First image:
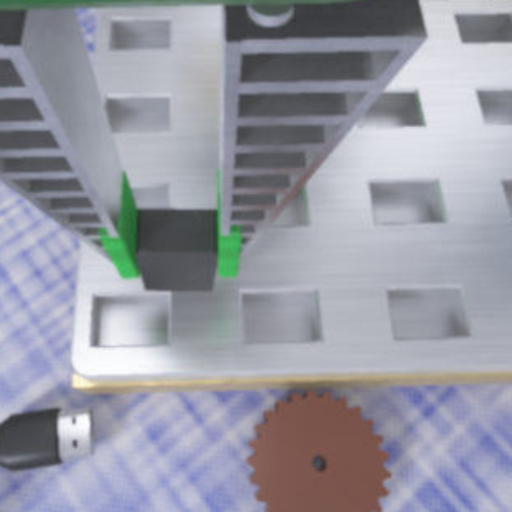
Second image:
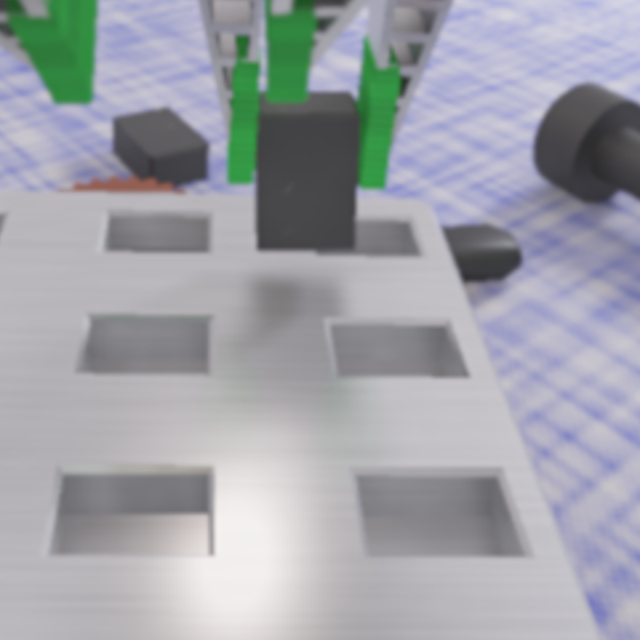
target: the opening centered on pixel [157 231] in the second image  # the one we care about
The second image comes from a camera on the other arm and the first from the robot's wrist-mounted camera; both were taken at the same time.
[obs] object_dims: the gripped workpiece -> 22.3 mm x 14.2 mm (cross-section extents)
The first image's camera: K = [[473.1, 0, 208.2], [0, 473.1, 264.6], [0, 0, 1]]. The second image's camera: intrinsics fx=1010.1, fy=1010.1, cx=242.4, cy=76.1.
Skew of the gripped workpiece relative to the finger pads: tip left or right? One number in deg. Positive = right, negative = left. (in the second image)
3
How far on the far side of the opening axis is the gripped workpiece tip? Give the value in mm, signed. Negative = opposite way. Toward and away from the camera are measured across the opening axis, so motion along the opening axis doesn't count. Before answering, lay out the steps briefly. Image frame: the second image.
The second image: tip at [303, 237], opening at [157, 231]
The first image: tip at [179, 271], opening at [280, 315]
Let g be the gap along the axis, d the offset away from the second image's camera, and s the offset to the right in the second image
s ≈ 35.0 mm
In the second image it looks -1.7 mm out along the axis: 0.85 g + 0.53 d - 0.04 s = -1.7
In the first image it looks -3.5 mm out along the axis: 0.3 g - 0.83 d - 0.47 s = -3.5
Solving: g = 7.7 mm, d = -12.8 mm
Answer: -12.8
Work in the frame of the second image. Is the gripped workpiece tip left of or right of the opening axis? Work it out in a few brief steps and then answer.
Tip at [303, 237], opening at [157, 231]
Gap along the axis ≈ 7.7 mm
Pushed straight in, it lands at [301, 265]
Its miss has a component of 145.2 px right
Scale that way ≈ 4.15 px/mm
Offset = 145.2 / 4.15 = 35.0 mm
Answer: right
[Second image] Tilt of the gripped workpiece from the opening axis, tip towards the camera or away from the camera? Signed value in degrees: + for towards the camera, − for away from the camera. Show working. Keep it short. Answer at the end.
If it were straight, the gripped workpiece would be seen about 58° from end-on
It's seen about 59° from end-on
Its tail end leans 59 - 58 = 1° away from the camera, so its tip points towards the camera
Answer: 1
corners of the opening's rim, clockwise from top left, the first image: [242, 292], [314, 290], [320, 339], [244, 341]
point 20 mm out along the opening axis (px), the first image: [289, 298]
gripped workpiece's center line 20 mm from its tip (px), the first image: [178, 250]
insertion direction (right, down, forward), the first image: [0.00, 0.36, 0.93]
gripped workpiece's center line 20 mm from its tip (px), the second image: [305, 160]
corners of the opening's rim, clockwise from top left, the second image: [108, 211], [209, 213], [209, 251], [101, 249]
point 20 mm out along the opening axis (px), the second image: [157, 159]
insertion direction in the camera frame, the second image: [-0.04, 0.92, 0.39]
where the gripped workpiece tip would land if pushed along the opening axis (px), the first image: [180, 279]
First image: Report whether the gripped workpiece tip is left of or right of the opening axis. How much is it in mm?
36.4 mm left
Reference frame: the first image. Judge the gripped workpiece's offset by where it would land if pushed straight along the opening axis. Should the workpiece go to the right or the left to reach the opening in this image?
The right
